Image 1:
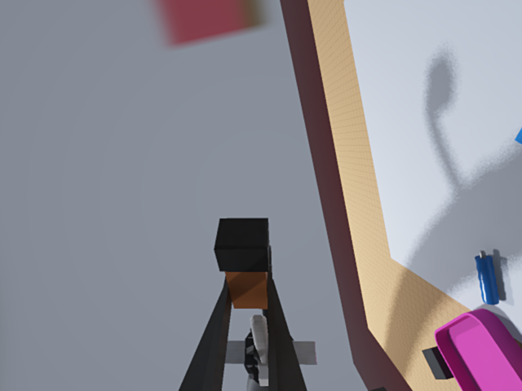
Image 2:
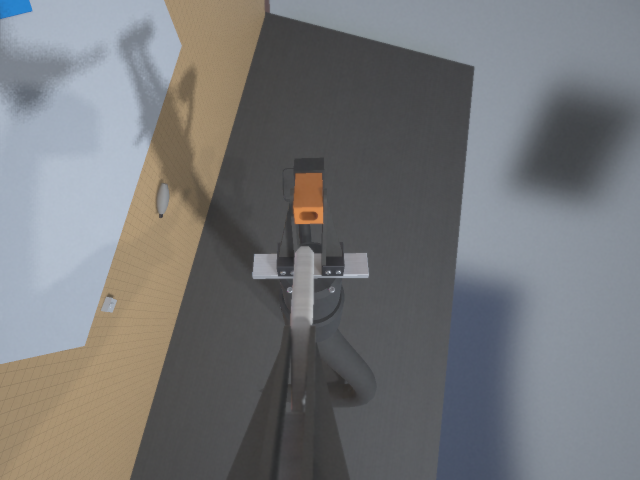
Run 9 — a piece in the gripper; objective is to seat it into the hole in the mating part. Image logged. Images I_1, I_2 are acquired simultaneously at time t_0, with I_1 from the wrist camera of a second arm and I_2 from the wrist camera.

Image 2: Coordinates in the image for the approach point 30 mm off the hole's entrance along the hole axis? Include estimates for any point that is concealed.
(307, 252)
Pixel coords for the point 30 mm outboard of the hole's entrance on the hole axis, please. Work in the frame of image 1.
(255, 321)
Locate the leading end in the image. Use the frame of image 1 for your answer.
(257, 317)
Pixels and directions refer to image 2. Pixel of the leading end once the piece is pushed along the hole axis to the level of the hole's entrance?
(305, 213)
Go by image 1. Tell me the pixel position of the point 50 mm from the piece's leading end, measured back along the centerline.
(262, 347)
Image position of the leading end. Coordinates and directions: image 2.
(304, 248)
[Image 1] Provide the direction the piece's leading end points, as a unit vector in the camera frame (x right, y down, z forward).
[-0.06, -0.73, -0.68]
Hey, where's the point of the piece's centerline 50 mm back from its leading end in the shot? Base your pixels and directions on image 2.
(301, 332)
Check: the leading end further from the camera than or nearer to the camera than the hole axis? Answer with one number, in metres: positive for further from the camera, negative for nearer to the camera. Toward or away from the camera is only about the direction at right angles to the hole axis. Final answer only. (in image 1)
0.002
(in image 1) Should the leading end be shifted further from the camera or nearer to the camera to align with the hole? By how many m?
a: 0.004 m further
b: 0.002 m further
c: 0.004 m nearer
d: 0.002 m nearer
d
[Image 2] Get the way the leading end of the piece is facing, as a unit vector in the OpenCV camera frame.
[0.00, -0.69, 0.72]
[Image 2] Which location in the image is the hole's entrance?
(308, 216)
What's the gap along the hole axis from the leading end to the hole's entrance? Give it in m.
0.029 m
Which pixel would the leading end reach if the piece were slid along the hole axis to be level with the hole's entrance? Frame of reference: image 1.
(254, 293)
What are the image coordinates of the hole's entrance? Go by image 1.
(251, 297)
